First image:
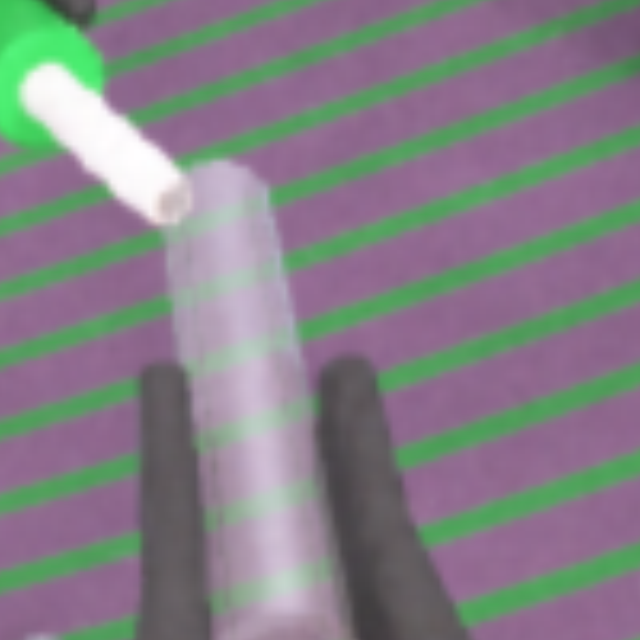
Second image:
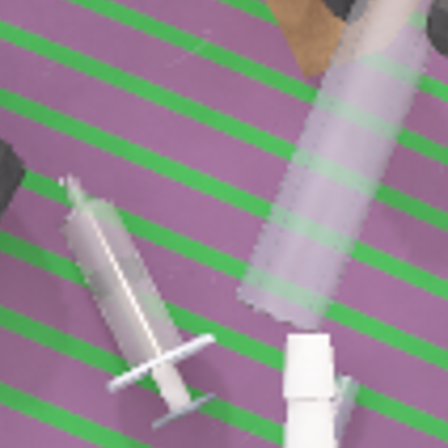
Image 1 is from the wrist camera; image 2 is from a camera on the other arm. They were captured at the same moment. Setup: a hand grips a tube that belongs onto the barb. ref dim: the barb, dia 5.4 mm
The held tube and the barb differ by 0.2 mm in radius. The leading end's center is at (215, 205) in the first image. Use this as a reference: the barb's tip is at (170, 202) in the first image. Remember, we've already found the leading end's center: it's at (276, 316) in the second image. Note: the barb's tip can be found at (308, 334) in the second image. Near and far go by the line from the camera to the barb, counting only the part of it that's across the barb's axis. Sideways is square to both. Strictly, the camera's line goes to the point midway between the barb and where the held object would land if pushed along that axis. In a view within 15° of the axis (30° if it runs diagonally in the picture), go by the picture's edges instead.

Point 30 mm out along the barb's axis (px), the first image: (359, 371)
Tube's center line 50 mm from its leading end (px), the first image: (278, 623)
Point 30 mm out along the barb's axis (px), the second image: (299, 35)
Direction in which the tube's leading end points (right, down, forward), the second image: [-0.37, 0.92, 0.10]
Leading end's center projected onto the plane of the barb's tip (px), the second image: (277, 334)
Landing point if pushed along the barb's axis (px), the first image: (205, 197)

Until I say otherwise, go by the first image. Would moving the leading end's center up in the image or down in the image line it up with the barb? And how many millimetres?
Down, 2.3 mm

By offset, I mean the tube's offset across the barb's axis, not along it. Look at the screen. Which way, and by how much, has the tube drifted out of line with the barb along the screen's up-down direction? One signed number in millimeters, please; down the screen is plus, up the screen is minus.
-2.3 mm

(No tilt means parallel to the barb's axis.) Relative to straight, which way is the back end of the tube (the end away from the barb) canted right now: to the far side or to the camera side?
Camera side

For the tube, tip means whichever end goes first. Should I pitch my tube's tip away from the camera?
No.

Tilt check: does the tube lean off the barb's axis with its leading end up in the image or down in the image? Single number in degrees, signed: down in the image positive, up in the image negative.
-20.0

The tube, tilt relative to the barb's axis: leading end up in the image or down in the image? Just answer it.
Up

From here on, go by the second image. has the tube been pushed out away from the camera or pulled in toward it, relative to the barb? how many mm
pushed out away from the camera, 1.2 mm

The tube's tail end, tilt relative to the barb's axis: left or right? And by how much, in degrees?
Right, 23.4°

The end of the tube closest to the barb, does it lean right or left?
It leans left.
